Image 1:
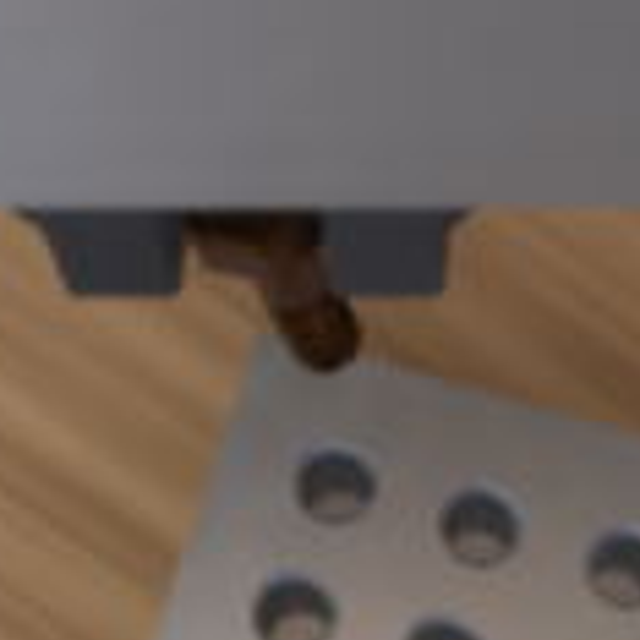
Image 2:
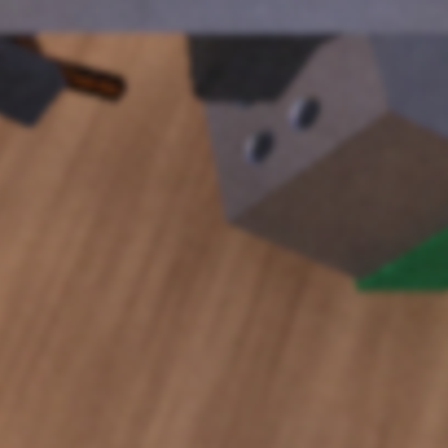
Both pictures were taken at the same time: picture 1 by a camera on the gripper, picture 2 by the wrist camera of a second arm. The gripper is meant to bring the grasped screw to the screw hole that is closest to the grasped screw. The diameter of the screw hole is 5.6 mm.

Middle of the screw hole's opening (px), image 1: (335, 483)
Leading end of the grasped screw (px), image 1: (327, 341)
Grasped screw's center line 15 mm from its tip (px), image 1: (277, 248)
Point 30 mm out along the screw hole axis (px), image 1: (323, 362)
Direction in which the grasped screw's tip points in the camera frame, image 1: [0.17, 0.45, 0.88]
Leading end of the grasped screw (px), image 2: (117, 89)
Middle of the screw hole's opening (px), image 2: (259, 146)
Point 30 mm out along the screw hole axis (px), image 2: (125, 85)
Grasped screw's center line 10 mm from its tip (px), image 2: (71, 76)
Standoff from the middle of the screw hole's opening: 31 mm
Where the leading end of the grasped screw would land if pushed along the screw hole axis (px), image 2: (254, 150)
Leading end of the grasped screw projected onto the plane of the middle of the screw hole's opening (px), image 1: (339, 467)

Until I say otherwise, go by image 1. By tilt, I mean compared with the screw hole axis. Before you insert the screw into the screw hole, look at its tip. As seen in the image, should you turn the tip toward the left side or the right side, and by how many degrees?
The left side, 9.4 degrees

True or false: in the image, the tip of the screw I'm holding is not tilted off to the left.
True

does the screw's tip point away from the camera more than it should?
no

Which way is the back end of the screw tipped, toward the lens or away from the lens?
Away from the lens

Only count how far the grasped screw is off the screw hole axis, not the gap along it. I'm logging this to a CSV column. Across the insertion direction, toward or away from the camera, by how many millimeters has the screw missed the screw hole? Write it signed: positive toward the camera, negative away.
-1
